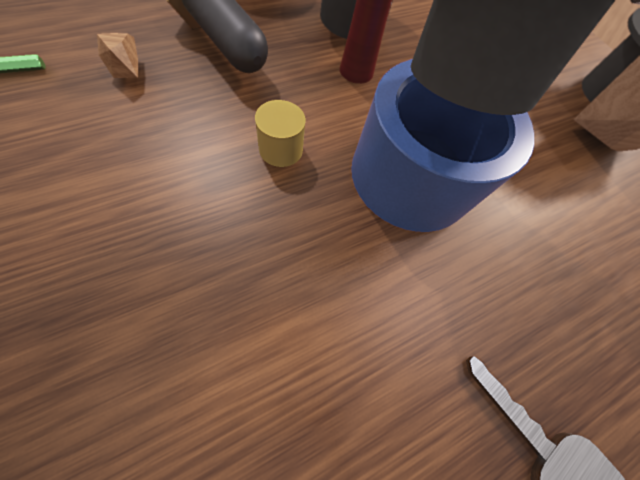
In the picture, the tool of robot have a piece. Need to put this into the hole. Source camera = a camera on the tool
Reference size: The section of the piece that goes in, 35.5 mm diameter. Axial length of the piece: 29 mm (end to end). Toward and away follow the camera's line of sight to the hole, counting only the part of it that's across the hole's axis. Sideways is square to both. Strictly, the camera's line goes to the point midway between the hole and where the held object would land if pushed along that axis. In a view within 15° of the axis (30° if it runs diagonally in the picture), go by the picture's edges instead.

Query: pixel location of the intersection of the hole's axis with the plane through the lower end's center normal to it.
(473, 87)
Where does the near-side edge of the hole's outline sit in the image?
(432, 148)
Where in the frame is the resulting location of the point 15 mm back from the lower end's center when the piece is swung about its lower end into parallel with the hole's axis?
(512, 20)
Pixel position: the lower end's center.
(471, 80)
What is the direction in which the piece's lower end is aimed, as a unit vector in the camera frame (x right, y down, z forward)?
[-0.12, 0.57, 0.81]
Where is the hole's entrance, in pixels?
(456, 112)
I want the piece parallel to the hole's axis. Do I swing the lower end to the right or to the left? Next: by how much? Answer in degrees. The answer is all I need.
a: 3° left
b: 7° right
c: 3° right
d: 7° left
d
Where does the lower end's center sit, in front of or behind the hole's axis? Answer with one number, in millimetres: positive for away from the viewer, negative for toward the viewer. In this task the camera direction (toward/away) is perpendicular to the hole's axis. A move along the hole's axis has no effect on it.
2.3
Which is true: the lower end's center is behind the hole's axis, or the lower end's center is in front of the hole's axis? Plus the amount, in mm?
Behind, 2.3 mm
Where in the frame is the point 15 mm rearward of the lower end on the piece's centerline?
(508, 13)
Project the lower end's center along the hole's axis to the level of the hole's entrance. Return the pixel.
(454, 106)
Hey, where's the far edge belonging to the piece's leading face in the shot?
(486, 62)
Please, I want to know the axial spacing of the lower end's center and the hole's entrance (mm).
8.6 mm
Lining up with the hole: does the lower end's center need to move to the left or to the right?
Right
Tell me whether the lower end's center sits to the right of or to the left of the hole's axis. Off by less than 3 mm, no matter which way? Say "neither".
neither
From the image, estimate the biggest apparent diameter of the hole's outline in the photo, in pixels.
119 px
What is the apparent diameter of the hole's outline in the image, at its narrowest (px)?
79 px
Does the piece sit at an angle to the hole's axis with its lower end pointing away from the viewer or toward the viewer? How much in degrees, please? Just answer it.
Toward, 11°
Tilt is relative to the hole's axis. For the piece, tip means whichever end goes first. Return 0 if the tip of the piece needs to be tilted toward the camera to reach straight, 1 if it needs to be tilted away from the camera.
1
